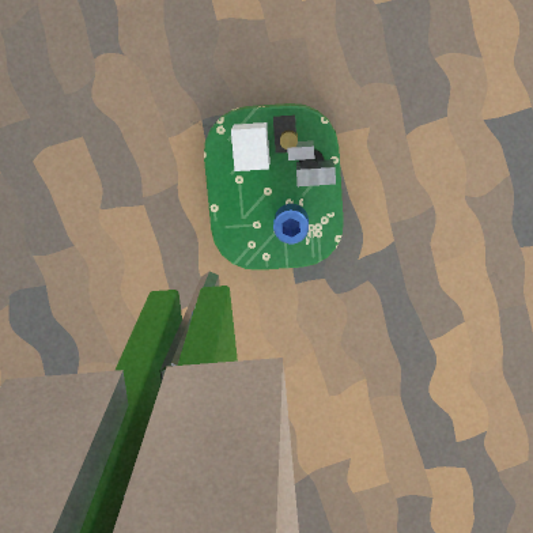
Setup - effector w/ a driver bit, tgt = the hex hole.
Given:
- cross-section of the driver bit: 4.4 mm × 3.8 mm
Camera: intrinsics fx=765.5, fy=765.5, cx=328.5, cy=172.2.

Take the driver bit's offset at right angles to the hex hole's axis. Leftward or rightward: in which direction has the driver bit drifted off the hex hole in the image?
Leftward
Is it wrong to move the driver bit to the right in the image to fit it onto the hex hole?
No
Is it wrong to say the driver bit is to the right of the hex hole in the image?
Yes
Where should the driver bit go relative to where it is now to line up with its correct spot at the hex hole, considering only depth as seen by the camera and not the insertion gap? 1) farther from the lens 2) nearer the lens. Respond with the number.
2
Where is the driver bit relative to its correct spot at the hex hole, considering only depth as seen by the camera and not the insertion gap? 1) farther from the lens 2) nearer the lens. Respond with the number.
1
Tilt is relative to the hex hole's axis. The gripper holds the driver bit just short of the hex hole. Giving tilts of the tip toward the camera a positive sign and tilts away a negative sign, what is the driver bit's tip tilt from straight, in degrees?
-3°
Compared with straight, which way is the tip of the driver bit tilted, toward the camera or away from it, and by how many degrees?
Away from the camera, 3°
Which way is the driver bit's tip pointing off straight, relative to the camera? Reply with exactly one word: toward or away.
away
